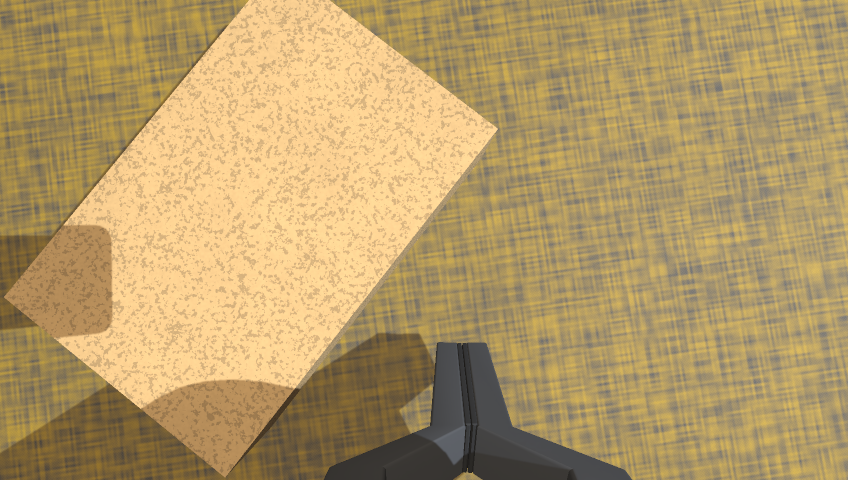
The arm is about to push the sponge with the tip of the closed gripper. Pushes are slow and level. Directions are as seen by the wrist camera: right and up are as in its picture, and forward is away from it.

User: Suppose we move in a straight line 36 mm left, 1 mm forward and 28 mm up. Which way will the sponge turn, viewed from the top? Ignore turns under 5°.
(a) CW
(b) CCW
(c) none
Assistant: c

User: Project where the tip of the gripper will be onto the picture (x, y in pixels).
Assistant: (325, 259)

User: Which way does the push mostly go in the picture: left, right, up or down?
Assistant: left

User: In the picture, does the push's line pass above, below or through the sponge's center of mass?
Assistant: Through it
